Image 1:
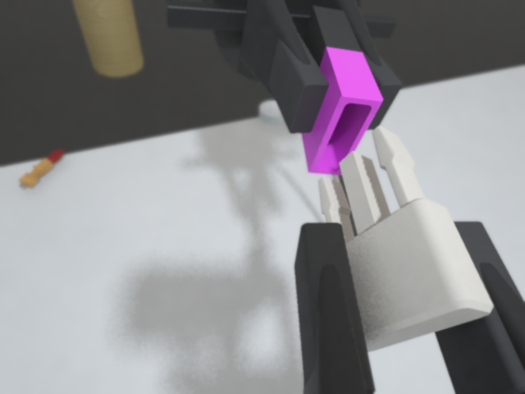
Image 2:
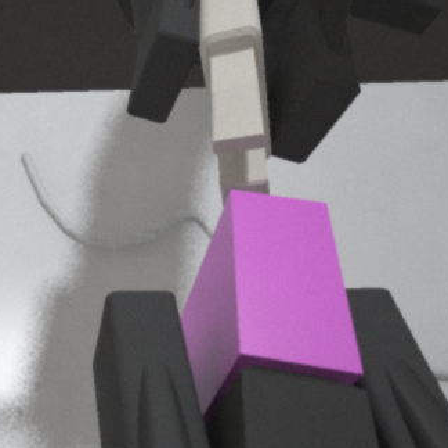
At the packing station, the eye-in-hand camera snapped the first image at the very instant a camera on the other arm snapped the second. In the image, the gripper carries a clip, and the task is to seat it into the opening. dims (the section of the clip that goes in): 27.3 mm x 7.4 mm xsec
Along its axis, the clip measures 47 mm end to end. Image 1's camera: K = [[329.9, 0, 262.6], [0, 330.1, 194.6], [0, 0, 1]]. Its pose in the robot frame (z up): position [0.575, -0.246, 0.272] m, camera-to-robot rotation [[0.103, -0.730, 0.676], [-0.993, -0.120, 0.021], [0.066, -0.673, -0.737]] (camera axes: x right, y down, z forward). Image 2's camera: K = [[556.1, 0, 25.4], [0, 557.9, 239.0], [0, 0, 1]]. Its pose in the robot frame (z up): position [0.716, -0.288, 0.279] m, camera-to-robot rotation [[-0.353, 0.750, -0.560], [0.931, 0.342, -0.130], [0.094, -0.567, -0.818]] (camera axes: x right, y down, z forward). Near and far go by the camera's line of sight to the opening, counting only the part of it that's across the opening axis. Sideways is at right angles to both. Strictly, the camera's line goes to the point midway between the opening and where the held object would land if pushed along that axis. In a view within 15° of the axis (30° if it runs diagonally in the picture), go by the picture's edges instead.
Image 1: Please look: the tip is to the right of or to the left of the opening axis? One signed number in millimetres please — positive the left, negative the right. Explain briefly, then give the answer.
Tip at [355, 160], opening at [341, 141]
Gap along the axis ≈ 11.9 mm
Pushed straight in, it lands at [346, 131]
Its miss has a component of 7.0 px to the right
Scale that way ≈ 3.39 px/mm
Offset = 7.0 / 3.39 = 2.1 mm
So: -2.1
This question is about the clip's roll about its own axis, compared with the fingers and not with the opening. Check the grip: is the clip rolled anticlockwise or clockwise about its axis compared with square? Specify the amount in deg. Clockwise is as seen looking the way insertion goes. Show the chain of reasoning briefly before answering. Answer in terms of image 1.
Across its tip, its midline runs from [326, 184] to [388, 130]
Square in the fingers, that would run from [345, 187] to [366, 126]
So it's rolled about 31° clockwise
So: Clockwise, 31°
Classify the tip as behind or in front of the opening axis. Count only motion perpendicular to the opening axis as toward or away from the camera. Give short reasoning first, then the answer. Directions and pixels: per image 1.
Image 1: tip at [355, 160], opening at [341, 141]
Image 2: tip at [245, 196], opening at [241, 267]
Let g be the gap along the axis, d the offset away from image 1's camera, and s the offset to the right in image 1
s ≈ 2.1 mm
In image 1 it looks 6.2 mm out along the axis: 0.71 g + 0.7 d - 0.01 s = 6.2
In image 2 it looks 11.6 mm out along the axis: 0.78 g - 0.39 d + 0.49 s = 11.6
Solving: g = 11.9 mm, d = -3.2 mm
So: In front
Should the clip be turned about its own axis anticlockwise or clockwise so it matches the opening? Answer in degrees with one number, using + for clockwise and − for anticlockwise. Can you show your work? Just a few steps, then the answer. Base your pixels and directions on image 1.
Across its tip, its midline runs from [326, 184] to [388, 130]
Matched to the opening, that would run from [339, 187] to [374, 126]
So it's rolled about 21° clockwise
So: -21
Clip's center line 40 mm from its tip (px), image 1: [397, 300]
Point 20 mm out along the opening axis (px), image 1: [356, 191]
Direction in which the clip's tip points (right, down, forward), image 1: [-0.05, -0.79, 0.61]
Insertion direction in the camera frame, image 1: [-0.05, -0.79, 0.61]
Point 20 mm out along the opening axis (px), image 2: [235, 179]
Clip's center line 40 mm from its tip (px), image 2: [234, 62]
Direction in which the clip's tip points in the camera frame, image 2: [-0.19, 0.75, -0.64]
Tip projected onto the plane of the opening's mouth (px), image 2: [249, 251]
